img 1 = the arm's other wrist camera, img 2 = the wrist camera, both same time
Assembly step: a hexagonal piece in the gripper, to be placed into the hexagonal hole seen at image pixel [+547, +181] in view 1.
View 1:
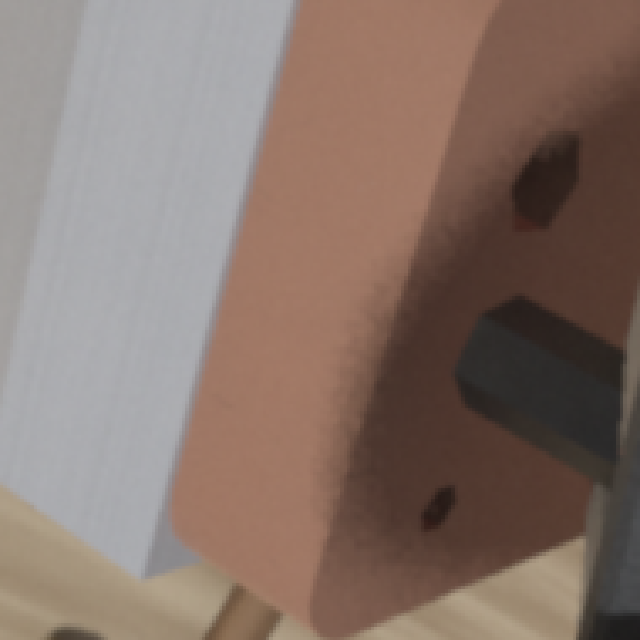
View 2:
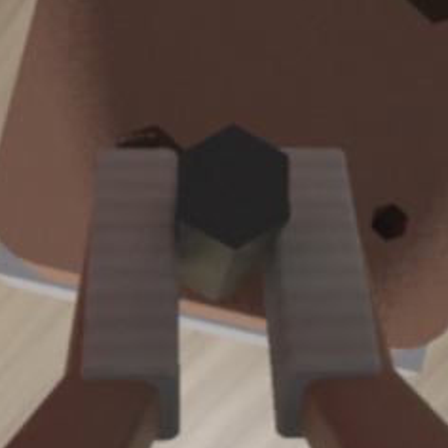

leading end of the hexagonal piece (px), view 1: (492, 350)
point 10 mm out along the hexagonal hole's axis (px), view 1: (635, 227)
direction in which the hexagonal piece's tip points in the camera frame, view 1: [-0.82, -0.46, 0.35]
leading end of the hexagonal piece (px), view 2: (214, 260)
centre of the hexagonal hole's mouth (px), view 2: (147, 163)
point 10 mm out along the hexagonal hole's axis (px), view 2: (144, 144)
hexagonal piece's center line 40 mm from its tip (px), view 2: (231, 195)
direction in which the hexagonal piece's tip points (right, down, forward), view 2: [-0.04, 0.08, 1.00]
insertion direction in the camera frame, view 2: [-0.04, 0.08, 1.00]
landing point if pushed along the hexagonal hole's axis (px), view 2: (212, 267)
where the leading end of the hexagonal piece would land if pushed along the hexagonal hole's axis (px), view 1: (430, 315)
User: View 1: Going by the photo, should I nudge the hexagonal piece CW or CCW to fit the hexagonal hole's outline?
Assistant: Nudge it 14° CW.
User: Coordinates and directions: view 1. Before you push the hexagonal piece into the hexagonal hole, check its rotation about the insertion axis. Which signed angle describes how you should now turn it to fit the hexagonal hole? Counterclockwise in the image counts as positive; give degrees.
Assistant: -14°
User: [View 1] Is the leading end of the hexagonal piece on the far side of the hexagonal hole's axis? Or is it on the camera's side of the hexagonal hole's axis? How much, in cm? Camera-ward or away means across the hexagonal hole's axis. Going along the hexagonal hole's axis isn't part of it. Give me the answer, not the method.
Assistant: camera's side, 0.75 cm
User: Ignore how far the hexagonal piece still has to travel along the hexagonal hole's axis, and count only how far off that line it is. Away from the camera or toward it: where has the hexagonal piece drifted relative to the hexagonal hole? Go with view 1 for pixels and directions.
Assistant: Toward it
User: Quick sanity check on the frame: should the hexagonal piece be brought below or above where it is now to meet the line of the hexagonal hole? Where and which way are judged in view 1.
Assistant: Above
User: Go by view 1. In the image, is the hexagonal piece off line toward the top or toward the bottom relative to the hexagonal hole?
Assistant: Toward the bottom
